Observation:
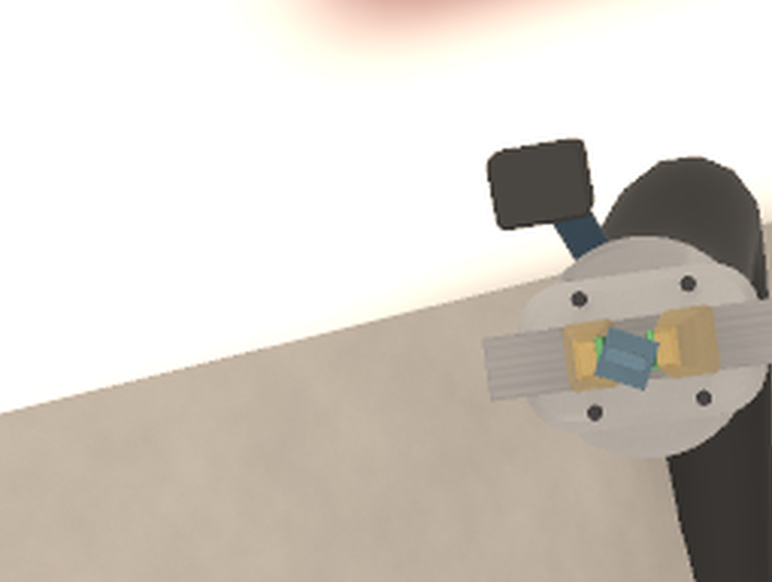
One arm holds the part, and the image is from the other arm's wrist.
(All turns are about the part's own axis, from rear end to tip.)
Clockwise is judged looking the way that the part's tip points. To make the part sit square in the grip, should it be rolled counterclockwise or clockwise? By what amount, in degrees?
clockwise, 26°

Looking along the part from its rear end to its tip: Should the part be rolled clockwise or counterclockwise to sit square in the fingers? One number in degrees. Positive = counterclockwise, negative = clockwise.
-26
